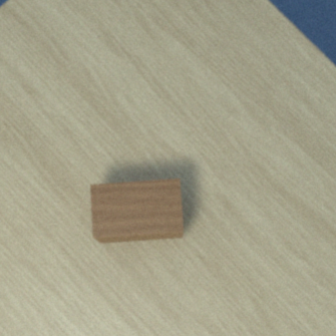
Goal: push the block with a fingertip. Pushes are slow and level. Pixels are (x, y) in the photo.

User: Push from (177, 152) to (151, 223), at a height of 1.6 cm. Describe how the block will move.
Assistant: It slides, and turns clockwise by about 50° (seen from above).
